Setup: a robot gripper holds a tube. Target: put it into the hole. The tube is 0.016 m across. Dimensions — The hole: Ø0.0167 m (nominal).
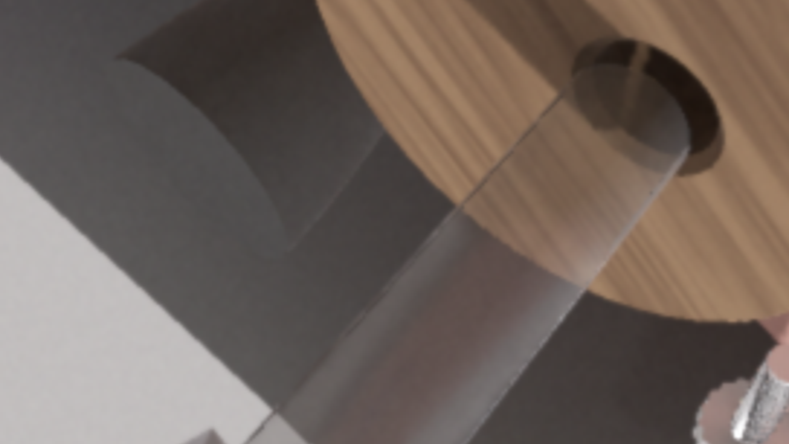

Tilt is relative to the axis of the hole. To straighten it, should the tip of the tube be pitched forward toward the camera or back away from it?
The tip should be pitched forward toward the camera.
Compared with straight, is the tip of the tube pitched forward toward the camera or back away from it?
The tip is pitched back away from the camera.
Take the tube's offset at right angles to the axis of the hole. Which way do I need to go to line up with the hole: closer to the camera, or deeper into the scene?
Closer to the camera.
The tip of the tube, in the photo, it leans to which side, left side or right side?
left
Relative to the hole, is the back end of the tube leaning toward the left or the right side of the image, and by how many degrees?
Toward the right side, 1.5 degrees
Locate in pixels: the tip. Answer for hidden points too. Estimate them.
[628, 118]
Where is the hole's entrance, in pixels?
[645, 108]
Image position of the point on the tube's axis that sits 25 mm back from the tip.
[520, 247]
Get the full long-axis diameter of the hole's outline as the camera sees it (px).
146
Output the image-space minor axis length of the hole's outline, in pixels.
90
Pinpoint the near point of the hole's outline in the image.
[677, 72]
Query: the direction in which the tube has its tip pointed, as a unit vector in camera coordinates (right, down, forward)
[0.58, -0.61, 0.54]
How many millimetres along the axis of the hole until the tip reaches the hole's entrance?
1.4 mm
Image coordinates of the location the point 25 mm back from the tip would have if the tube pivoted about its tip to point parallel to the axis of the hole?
[501, 260]
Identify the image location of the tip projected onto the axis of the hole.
[639, 115]
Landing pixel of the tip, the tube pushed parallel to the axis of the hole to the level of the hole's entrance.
[634, 111]
